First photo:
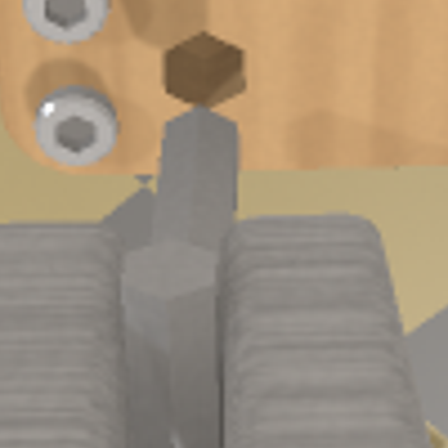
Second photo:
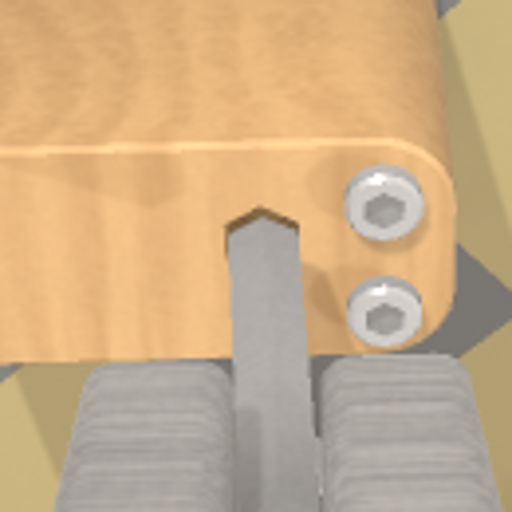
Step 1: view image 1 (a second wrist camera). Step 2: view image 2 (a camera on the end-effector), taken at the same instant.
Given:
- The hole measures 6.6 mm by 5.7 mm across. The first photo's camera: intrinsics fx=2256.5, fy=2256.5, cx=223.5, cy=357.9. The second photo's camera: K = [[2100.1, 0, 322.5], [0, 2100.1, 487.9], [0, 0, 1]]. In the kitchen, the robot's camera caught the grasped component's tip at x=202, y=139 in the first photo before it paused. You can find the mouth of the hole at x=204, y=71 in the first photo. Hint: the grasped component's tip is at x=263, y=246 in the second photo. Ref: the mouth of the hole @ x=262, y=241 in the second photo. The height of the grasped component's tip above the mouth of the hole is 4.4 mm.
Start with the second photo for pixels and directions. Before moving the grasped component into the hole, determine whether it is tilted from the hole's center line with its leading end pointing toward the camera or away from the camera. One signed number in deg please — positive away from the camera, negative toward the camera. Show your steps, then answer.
If it were straight, the grasped component would be seen about 35° from end-on
It's seen about 38° from end-on
Its back end leans 38 - 35 = 3° away from the camera, so its leading end points toward the camera
=> -3
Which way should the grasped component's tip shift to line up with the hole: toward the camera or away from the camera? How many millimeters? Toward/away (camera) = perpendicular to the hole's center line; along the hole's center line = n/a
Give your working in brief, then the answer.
The second photo: leading end at x=263, y=246, hole at x=262, y=241
The first photo: leading end at x=202, y=139, hole at x=204, y=71
Let g be the gap along the axis, d the offset away from the second photo's camera, and s the offset to the right in the second photo
s ≈ 0.1 mm
In the second photo it looks 0.3 mm out along the axis: 0.58 g + 0.82 d = 0.3
In the first photo it looks 4.6 mm out along the axis: 0.53 g - 0.85 d - 0.03 s = 4.6
Solving: g = 4.3 mm, d = -2.7 mm
=> 2.7 mm away
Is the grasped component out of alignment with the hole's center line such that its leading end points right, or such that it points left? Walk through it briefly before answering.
Leading end at x=263, y=246
20 mm back along its center line: x=275, y=429
If it were straight, that would be at x=260, y=421
The difference has a component of 14.4 px right
At about 14.96 px/mm, that's 14.4 / 14.96 = 1.0 mm
Its back end leans asin(1.0 / 20) = 3° that way, so its leading end points left
=> Left
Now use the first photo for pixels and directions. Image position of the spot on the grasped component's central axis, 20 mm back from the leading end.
x=187, y=305
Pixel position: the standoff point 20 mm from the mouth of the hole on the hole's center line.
x=205, y=238
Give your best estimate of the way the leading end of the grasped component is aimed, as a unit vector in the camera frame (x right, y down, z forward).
[0.04, -0.60, 0.80]
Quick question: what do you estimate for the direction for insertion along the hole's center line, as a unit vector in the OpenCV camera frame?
[-0.01, -0.63, 0.78]
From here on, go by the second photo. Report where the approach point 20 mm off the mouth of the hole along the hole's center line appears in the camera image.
x=259, y=410
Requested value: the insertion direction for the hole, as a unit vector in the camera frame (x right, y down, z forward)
[-0.01, -0.67, 0.74]
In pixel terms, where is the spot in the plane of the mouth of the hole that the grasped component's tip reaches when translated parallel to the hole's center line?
x=264, y=212
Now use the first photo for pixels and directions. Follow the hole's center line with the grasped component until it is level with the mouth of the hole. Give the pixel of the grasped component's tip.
x=201, y=104
